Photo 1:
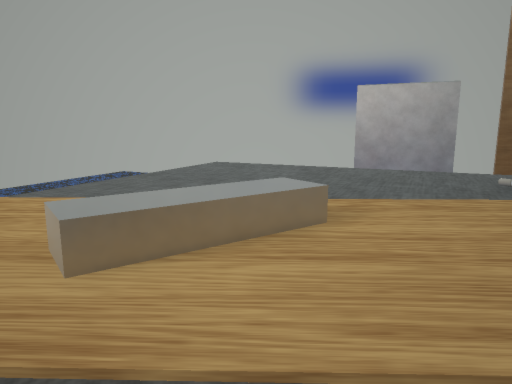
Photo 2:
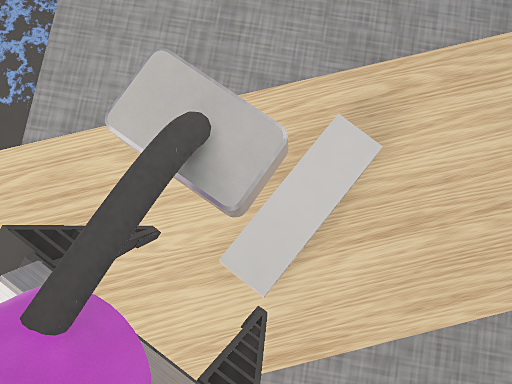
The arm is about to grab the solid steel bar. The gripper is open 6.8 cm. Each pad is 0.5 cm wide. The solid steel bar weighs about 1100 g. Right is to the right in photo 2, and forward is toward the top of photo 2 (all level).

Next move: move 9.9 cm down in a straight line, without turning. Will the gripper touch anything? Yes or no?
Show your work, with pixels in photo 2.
Path of the gripper's tip: [207, 271] to [217, 287]
Height above the table: 14.4 cm to 4.5 cm
Nothing is in the way.
Answer: No
